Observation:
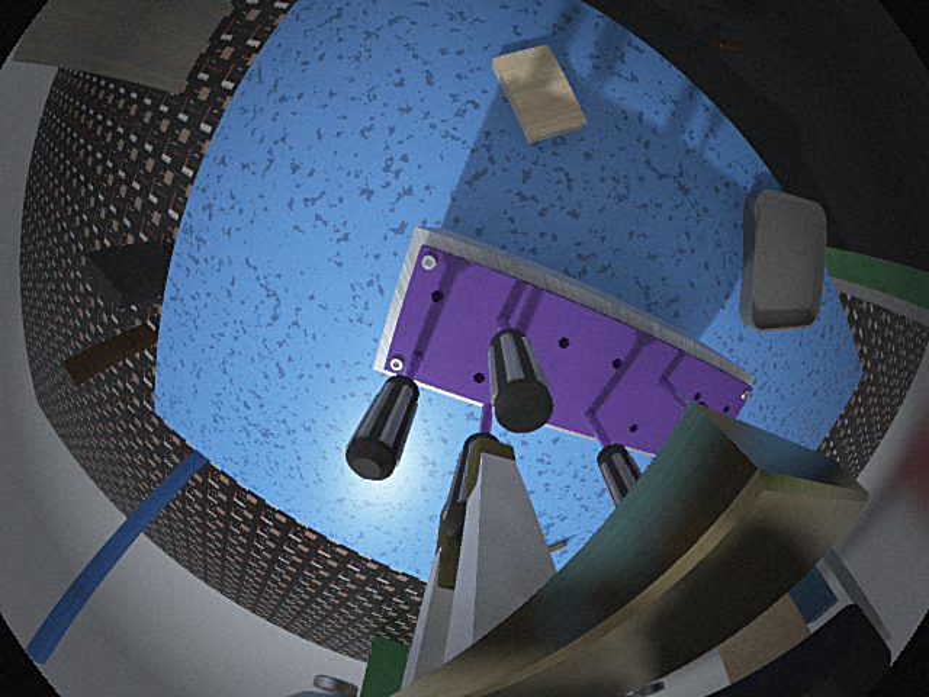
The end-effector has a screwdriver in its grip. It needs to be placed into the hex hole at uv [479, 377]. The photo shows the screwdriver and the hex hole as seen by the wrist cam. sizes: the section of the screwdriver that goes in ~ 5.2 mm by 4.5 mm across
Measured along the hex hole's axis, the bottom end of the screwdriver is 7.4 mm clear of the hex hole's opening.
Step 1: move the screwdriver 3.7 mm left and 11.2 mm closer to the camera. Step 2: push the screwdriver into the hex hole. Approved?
Not yet. Swing the screwdriver's back end 3.4° right and 9.4° farther from the camera, pivoting on its leading end. Then make that move, and guide it straight in.

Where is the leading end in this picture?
[487, 407]

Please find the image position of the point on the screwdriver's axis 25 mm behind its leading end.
[484, 431]

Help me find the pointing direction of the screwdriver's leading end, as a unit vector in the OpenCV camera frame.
[0.11, -0.17, 0.98]

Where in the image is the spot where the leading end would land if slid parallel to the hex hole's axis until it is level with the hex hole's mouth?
[487, 399]

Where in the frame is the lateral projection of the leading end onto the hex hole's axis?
[479, 385]

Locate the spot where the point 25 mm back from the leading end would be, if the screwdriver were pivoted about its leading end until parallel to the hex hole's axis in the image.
[488, 440]
